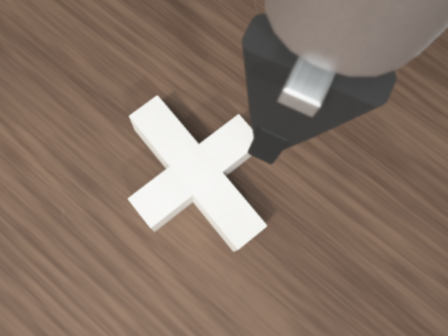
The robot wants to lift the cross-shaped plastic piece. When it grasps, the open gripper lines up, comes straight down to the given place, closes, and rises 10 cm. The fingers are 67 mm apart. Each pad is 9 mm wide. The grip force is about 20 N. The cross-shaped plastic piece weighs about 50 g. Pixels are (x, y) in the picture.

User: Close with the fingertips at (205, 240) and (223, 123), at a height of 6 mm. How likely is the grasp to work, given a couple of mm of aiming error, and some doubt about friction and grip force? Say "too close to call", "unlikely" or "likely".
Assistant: too close to call
